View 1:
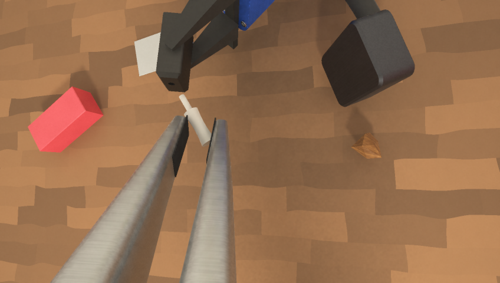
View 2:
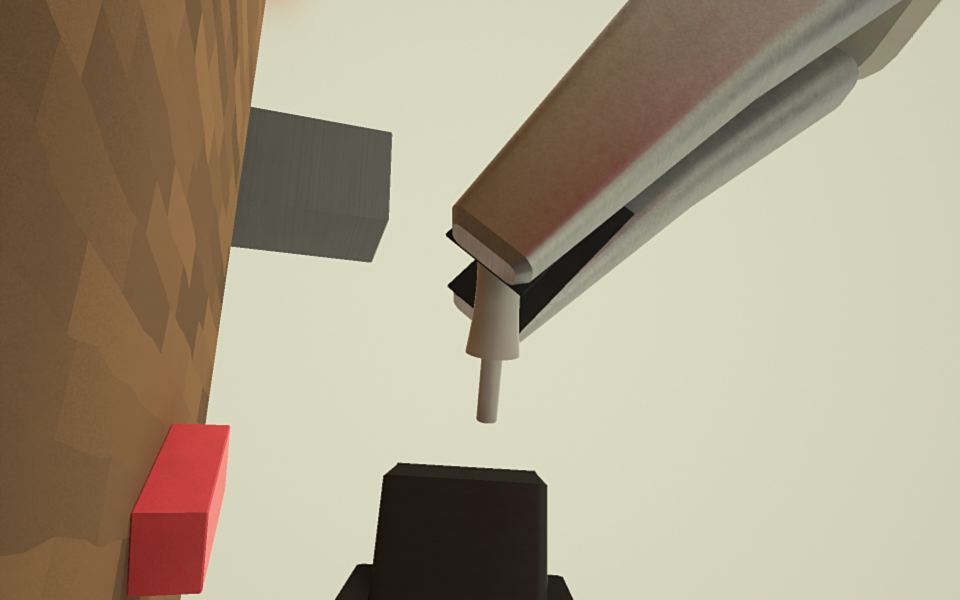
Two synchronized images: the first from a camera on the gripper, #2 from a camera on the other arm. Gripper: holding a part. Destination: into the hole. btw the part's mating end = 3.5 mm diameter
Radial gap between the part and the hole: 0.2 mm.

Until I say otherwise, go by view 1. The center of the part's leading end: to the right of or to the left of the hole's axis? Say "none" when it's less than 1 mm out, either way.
right
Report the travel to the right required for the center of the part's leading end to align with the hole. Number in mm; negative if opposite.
-7
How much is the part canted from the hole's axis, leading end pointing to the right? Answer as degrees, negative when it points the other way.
-33
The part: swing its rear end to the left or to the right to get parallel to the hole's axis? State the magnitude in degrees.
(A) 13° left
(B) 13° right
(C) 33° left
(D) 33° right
C
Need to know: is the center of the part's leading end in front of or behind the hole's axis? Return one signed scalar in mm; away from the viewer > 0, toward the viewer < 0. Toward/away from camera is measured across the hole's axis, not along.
-3
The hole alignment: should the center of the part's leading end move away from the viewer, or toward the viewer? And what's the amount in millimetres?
away, 3 mm
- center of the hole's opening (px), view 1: [171, 84]
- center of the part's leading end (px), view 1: [181, 95]
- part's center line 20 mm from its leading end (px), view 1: [197, 123]
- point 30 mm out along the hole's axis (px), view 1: [166, 131]
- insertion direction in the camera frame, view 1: [0.06, -0.98, 0.16]
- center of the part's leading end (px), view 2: [486, 420]
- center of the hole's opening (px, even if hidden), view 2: [476, 472]
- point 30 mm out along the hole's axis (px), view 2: [485, 313]
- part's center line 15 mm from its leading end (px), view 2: [494, 332]
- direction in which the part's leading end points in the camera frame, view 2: [-0.08, 0.98, 0.15]
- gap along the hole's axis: 7 mm
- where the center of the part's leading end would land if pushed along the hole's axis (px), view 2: [484, 465]
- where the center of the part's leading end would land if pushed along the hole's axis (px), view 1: [182, 84]
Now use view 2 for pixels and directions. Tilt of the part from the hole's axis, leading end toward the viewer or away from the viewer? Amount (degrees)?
away, 34°
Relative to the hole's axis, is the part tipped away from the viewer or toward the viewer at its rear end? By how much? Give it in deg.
toward, 34°
